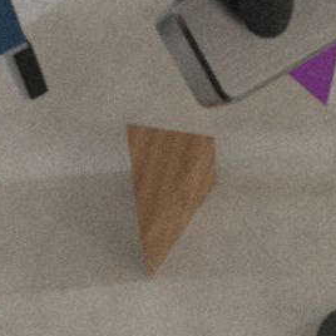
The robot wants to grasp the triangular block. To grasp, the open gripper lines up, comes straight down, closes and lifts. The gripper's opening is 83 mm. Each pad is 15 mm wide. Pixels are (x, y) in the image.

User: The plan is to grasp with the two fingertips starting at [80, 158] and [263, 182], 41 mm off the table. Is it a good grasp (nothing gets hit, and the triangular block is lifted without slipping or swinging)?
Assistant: Yes.
